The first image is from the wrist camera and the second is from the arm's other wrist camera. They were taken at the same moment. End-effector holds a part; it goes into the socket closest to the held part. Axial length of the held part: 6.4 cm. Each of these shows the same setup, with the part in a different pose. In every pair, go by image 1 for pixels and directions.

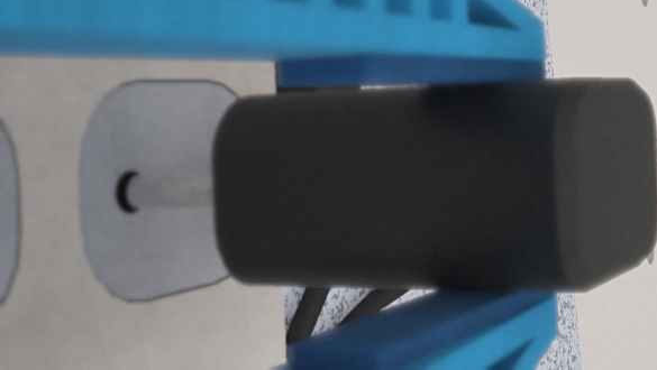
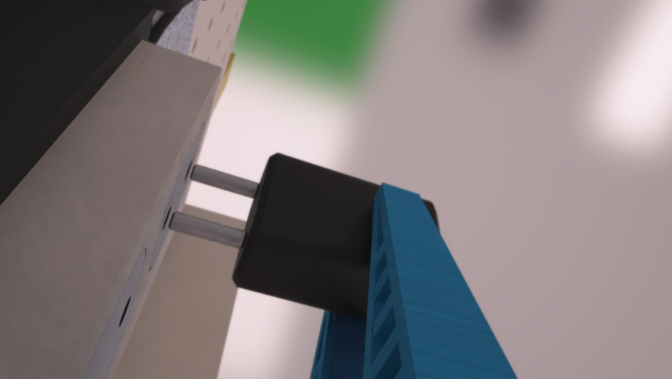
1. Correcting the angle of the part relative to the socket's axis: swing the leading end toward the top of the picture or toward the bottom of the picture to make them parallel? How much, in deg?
0°

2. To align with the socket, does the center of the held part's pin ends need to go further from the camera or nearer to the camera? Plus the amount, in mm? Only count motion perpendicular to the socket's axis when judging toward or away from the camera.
0 mm

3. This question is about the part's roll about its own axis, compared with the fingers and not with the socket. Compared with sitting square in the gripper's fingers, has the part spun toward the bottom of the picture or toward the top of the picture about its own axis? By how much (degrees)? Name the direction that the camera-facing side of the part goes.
0°

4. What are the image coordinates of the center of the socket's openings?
[179, 185]

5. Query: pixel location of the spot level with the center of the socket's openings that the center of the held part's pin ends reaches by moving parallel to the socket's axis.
[179, 185]

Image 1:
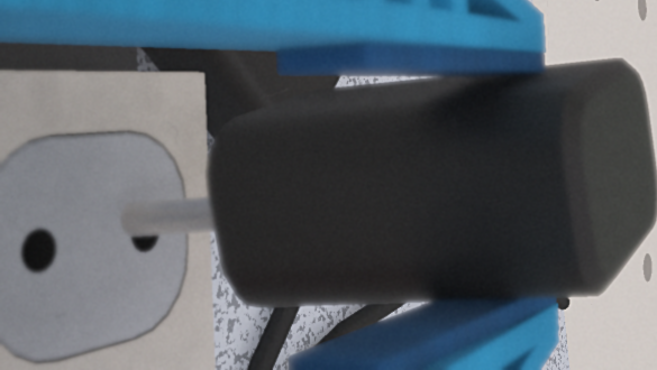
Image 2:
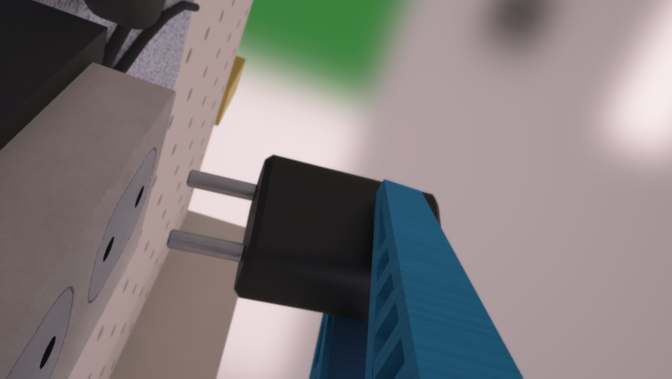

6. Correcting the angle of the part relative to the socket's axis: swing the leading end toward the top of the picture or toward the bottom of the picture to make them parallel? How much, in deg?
Up, 3°

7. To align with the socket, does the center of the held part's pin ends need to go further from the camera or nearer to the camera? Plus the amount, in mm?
Nearer, 4 mm

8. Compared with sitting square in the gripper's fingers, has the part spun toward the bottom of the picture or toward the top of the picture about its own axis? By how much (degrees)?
Down, 10°

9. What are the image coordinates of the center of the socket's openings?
[95, 241]

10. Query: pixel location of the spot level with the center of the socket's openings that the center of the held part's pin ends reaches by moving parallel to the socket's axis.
[118, 200]

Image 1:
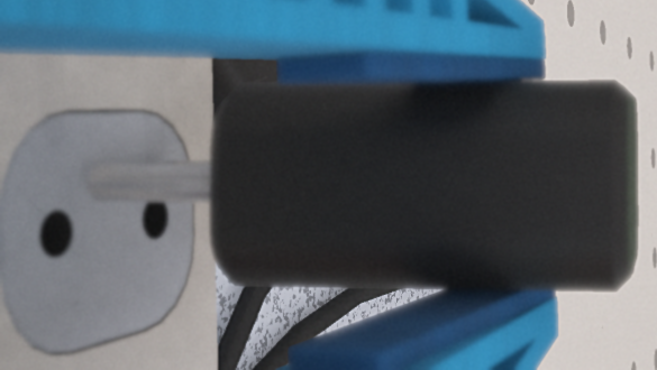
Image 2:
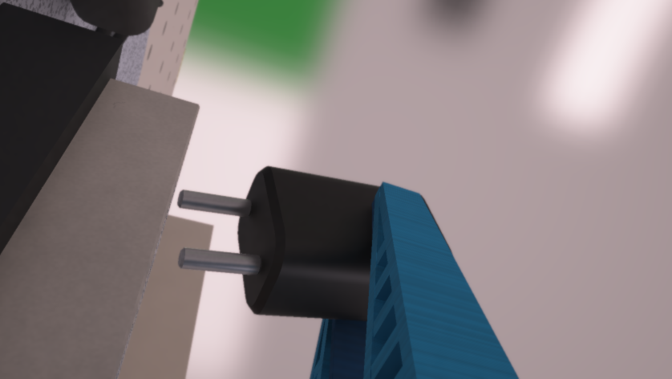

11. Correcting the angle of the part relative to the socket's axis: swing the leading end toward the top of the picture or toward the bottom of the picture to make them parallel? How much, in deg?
Down, 1°

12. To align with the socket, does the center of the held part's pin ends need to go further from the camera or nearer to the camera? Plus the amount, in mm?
0 mm

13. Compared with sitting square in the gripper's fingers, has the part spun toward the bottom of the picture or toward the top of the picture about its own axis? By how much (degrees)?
Up, 1°

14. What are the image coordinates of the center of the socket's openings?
[109, 225]

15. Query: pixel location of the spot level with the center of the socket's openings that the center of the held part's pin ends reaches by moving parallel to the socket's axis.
[111, 179]

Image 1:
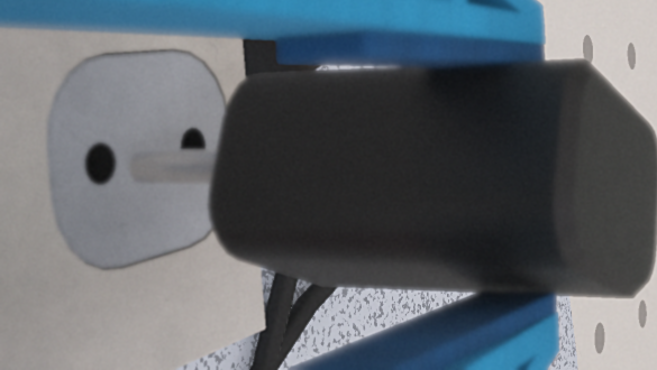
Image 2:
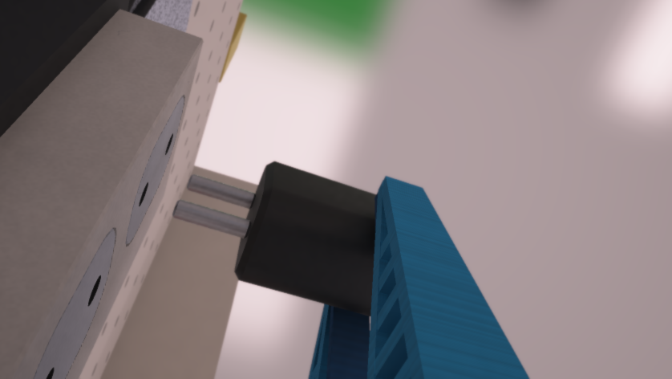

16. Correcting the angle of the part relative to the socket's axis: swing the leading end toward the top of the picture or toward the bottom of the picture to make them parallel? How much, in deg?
Down, 1°

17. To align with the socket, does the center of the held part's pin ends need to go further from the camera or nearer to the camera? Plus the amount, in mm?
Further, 1 mm

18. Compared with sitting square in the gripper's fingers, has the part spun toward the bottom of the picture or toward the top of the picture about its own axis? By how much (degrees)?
Up, 19°

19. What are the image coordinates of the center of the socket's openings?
[149, 154]

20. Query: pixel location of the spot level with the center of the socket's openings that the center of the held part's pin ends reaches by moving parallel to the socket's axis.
[143, 185]

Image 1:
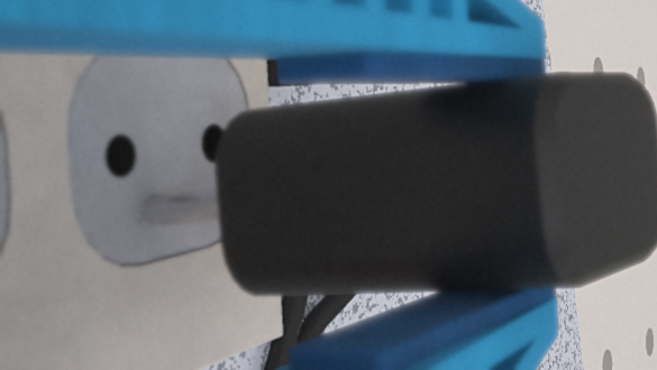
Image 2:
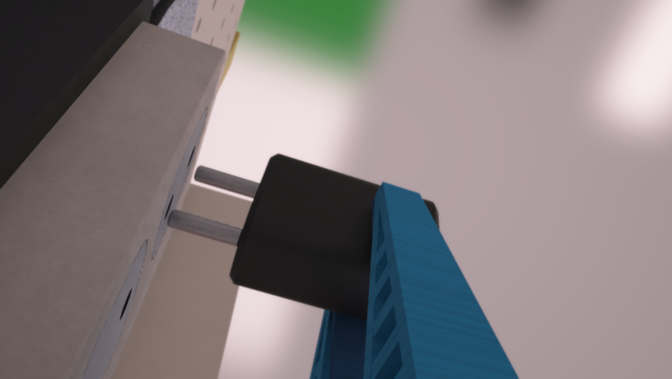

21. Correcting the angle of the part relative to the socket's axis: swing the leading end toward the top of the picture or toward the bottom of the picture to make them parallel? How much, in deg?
Up, 3°

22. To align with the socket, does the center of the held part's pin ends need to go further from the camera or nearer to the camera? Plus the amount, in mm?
Nearer, 6 mm

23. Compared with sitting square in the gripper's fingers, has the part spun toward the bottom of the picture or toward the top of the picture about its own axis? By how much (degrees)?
0°

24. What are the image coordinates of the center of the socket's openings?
[170, 149]

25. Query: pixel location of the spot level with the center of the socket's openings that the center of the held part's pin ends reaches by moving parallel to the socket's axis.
[196, 203]
